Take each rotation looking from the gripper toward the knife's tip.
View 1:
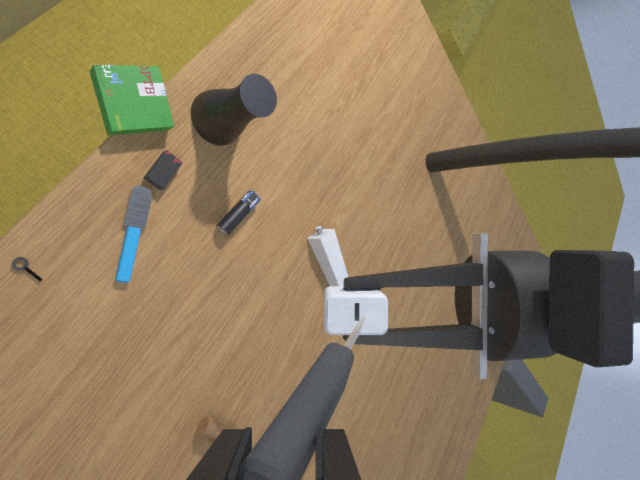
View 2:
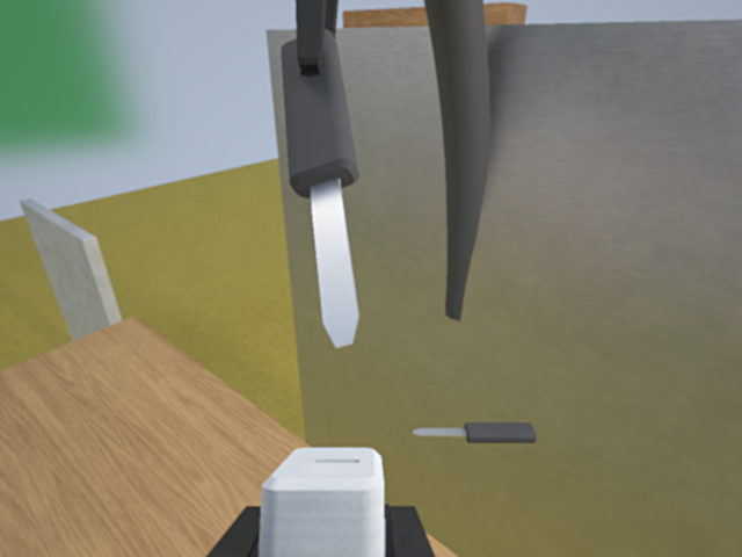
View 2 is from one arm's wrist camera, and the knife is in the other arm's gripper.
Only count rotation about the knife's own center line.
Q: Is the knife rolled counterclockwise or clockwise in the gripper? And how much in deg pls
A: 15 deg clockwise
